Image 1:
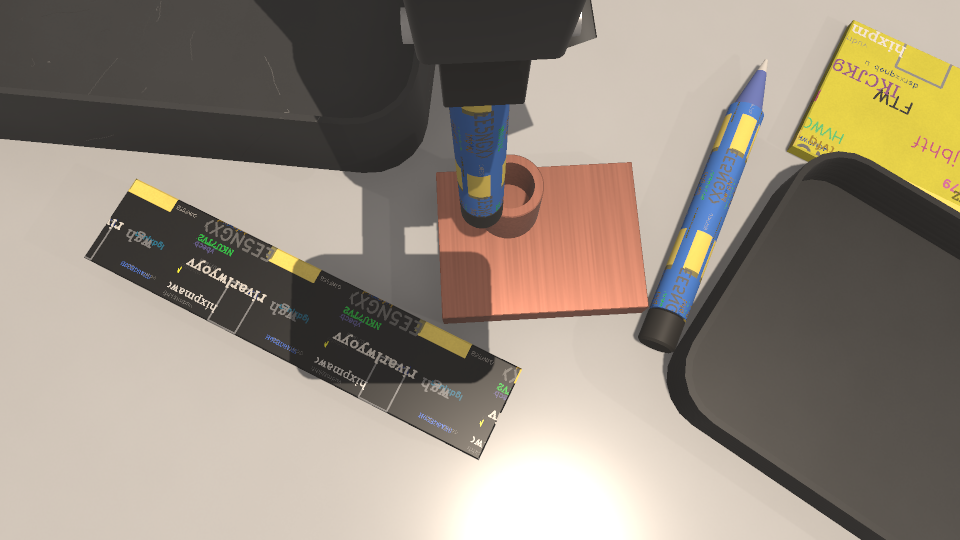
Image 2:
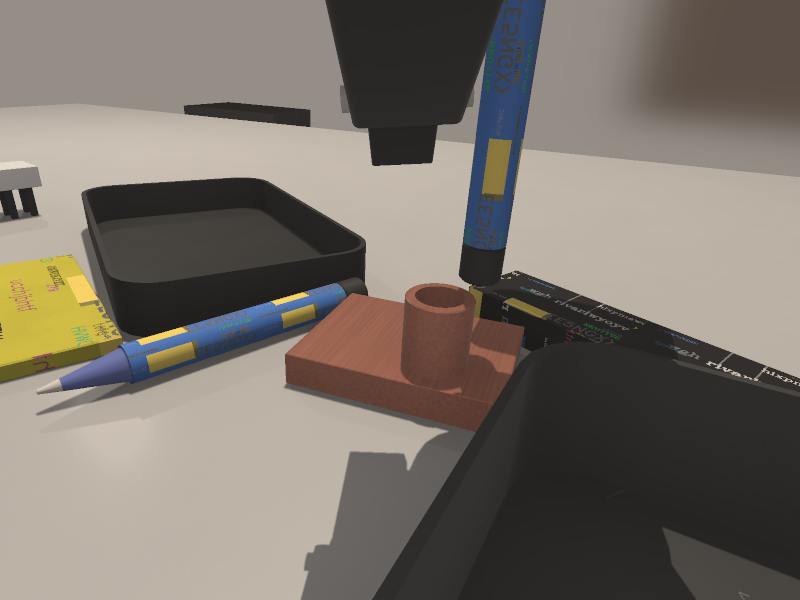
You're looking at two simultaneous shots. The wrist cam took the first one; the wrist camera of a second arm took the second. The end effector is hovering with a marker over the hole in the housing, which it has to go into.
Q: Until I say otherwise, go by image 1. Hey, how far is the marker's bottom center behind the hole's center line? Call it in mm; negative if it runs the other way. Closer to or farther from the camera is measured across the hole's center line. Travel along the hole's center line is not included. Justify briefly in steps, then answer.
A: Image 1: bottom at (481, 209), hole at (510, 185)
Image 2: bottom at (479, 279), hole at (440, 296)
Let g be the gap along the axis, d the offset away from image 1's camera, and s the offset to the right in image 1
s ≈ -9.7 mm
In image 1 it looks -9.5 mm out along the axis: 0.36 g + 0.93 d + 0.05 s = -9.5
In image 2 it looks 7.4 mm out along the axis: 0.91 g - 0.38 d + 0.14 s = 7.4
Solving: g = 4.8 mm, d = -11.6 mm
Final answer: -11.6

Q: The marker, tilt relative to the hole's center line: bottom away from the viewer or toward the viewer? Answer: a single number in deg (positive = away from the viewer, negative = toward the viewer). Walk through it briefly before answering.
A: Bottom at (481, 209)
50 mm back along its center line: (480, 150)
If it were straight, that would be at (482, 150)
The difference has a component of 0.0 px away from the viewer
At about 3.29 px/mm, that's 0.0 / 3.29 = 0.0 mm
Its upper end leans asin(0.0 / 50) = 0° that way
Final answer: 0

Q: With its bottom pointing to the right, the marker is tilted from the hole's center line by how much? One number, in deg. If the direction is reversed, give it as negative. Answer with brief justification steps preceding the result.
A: Bottom at (481, 209)
50 mm back along its center line: (480, 150)
If it were straight, that would be at (482, 150)
The difference has a component of 2.0 px to the left
At about 3.55 px/mm, that's 2.0 / 3.55 = 0.6 mm
Its upper end leans asin(0.6 / 50) = 1° that way, so its bottom points to the right
Final answer: 1
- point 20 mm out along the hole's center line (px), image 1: (513, 163)
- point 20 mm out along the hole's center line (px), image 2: (445, 241)
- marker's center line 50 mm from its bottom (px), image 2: (500, 131)
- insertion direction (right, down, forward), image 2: [-0.06, 0.91, 0.42]
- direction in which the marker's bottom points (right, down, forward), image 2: [-0.07, 0.90, 0.42]
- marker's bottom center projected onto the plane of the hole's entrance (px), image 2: (477, 291)
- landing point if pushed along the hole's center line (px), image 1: (481, 213)

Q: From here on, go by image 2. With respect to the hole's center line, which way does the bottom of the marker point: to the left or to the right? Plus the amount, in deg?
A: left, 1 degree
